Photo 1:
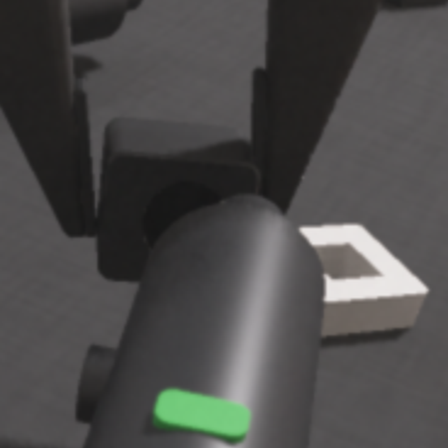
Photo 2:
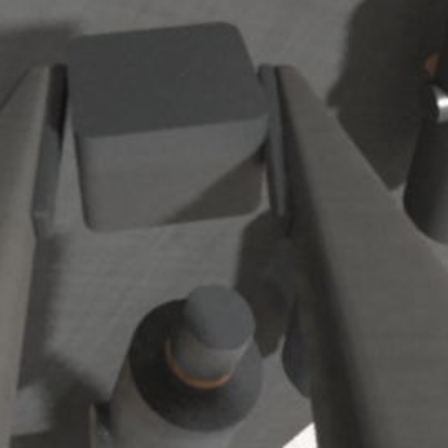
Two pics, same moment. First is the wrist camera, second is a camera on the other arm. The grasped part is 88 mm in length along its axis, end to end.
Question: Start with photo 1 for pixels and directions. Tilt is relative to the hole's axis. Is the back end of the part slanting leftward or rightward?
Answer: It slants leftward.

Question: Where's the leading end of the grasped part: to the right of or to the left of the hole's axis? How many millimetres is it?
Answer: right, 8.9 mm

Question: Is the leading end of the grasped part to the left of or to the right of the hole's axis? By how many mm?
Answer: right, 8.9 mm

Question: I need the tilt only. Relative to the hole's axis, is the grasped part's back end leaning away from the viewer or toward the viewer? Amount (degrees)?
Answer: away, 2°

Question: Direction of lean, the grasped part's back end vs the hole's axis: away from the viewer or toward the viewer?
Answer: away

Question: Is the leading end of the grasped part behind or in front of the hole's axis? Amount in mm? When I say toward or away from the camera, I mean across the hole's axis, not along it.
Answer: in front, 6.5 mm

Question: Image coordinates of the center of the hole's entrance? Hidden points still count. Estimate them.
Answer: [185, 224]

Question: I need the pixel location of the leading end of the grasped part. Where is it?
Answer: [246, 233]

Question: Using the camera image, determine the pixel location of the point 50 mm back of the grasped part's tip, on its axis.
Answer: [199, 442]

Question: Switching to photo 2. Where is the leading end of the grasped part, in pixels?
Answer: [219, 316]

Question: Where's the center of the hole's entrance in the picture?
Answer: [173, 169]

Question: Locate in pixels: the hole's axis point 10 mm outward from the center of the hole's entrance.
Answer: [174, 213]

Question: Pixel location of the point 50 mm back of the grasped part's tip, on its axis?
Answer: [159, 435]

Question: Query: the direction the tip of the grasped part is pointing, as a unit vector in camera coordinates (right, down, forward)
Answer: [0.20, -0.71, -0.67]

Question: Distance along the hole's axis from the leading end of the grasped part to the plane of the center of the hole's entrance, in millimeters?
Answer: 25.9 mm

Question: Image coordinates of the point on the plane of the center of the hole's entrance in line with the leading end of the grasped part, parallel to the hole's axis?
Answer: [224, 210]

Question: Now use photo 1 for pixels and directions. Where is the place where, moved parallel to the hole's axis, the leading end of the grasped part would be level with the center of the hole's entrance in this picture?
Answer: [228, 172]

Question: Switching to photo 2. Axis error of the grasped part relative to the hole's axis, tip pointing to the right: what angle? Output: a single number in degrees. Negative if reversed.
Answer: 13

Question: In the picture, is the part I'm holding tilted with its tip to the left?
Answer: No

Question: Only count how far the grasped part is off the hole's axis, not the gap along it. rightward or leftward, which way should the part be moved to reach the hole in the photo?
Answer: leftward

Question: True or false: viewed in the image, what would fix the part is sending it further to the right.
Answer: False
